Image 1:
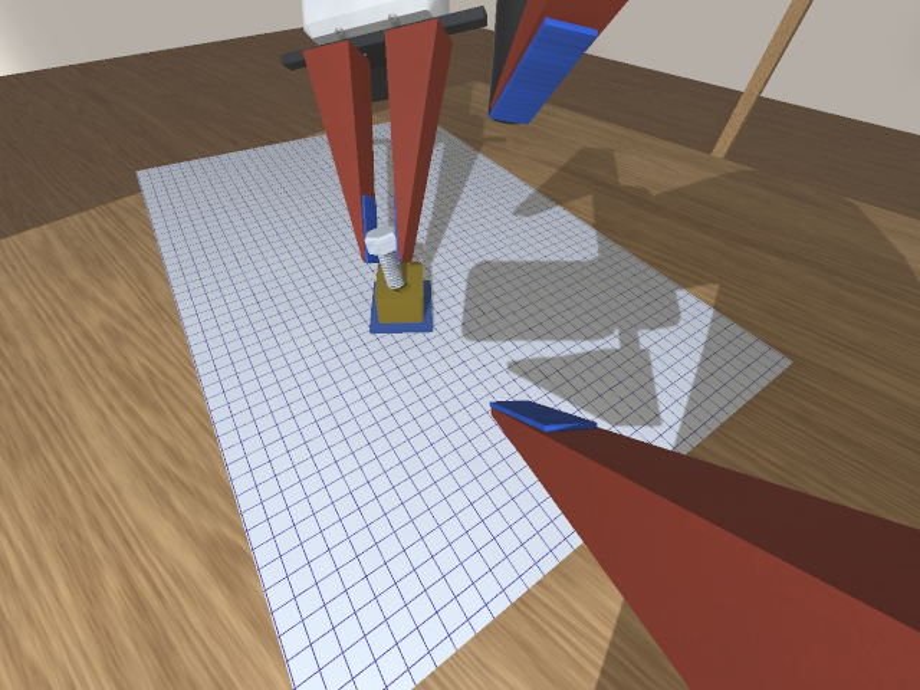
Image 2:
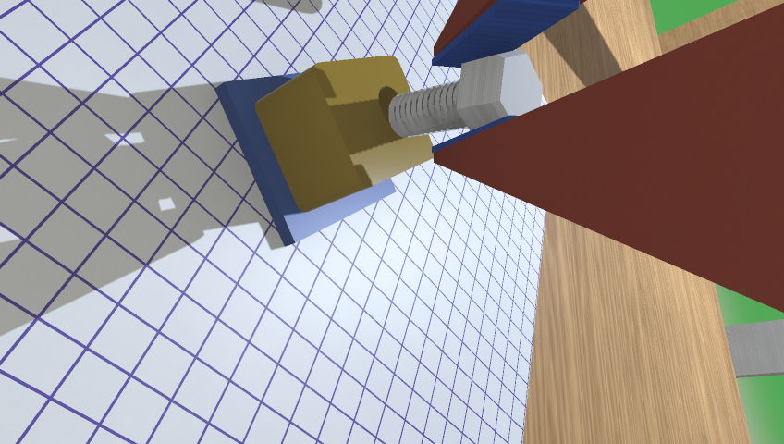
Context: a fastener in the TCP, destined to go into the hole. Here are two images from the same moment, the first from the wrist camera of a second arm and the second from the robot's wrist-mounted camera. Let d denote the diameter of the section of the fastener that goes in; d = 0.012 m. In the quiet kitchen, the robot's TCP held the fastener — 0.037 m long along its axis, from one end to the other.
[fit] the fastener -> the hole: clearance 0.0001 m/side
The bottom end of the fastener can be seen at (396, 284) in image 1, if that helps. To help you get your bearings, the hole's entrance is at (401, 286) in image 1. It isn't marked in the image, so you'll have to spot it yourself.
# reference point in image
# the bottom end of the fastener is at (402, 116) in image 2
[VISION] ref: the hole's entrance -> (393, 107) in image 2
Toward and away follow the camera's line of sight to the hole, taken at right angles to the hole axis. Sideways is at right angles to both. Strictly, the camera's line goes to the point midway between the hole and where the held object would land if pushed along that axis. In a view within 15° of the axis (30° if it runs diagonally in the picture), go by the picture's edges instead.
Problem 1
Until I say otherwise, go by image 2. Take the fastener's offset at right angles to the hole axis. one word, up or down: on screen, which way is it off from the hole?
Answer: down
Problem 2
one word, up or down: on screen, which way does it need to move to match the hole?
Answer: up
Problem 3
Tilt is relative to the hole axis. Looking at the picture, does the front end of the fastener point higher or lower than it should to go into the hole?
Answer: higher
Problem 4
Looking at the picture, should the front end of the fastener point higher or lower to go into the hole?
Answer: lower
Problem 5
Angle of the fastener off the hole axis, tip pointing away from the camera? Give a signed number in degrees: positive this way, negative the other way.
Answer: 13
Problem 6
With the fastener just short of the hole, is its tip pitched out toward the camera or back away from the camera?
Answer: Back away from the camera
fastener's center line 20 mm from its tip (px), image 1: (387, 257)
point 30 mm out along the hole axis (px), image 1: (398, 249)
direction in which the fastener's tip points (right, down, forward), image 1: [0.17, 0.77, 0.62]
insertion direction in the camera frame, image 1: [-0.05, 0.65, 0.76]
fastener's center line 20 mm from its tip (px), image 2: (461, 104)
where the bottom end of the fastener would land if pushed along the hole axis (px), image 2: (397, 118)
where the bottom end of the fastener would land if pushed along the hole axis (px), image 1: (396, 286)
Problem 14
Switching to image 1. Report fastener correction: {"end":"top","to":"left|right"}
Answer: {"end":"top","to":"right"}
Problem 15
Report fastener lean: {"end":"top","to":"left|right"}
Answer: {"end":"top","to":"left"}
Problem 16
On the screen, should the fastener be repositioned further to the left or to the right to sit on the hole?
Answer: It should be repositioned further to the right.
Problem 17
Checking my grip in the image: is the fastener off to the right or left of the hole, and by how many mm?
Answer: Left, 3.3 mm
